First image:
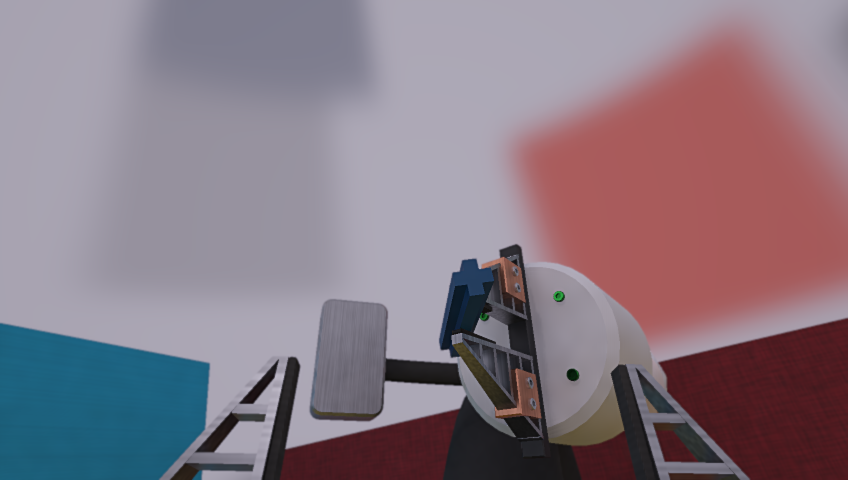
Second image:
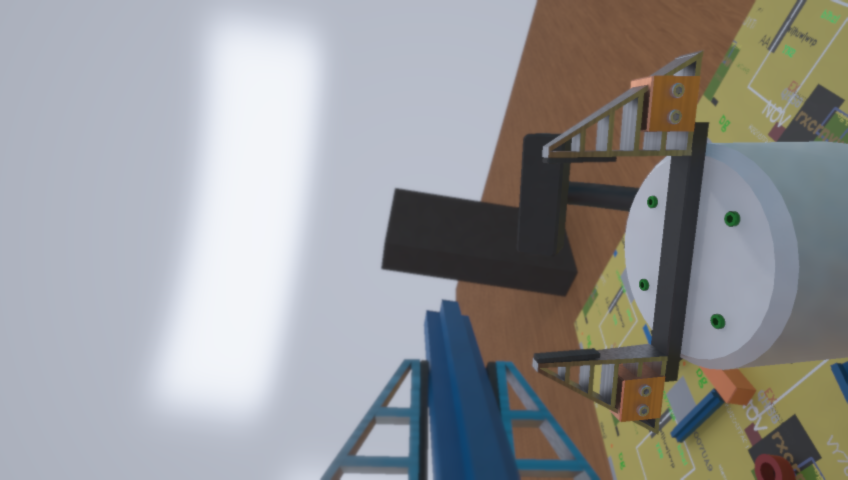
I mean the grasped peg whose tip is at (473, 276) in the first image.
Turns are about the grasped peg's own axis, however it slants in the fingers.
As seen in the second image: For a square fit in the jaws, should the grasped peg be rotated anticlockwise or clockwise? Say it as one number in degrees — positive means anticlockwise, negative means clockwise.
7.4
